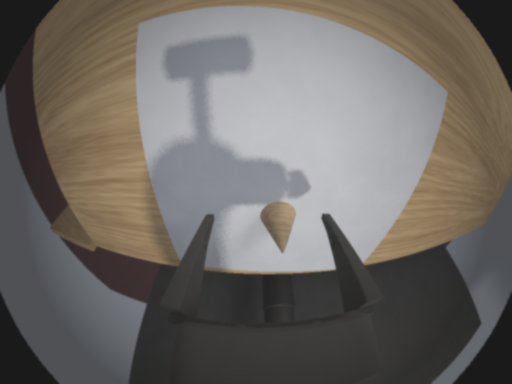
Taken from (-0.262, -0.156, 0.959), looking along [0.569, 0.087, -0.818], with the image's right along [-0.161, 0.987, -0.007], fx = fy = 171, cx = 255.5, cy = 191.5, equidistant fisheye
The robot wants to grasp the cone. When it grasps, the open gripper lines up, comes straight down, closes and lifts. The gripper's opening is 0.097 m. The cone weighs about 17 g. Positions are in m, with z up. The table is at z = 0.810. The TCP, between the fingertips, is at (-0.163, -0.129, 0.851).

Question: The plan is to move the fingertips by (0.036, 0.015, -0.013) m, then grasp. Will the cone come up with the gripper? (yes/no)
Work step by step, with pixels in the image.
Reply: Open fingertips: (229, 233) and (317, 232)
Their height above the table: 0.028 m
Way in: clear.
The fingers overlap it by 0.025 m from their tips.
Width at the pads: 0.021 m
Once gripped, the pads press on it about 20° from head-on.
Weight: about 17 g
Center of mass: (279, 224), 0.000 m horizontally from the middle of where it's gripped
The pads can hold that.
Answer: yes

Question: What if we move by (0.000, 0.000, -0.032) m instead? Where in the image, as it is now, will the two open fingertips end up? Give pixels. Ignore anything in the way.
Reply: (220, 195) and (313, 195)

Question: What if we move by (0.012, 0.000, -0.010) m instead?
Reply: (216, 218) and (314, 217)
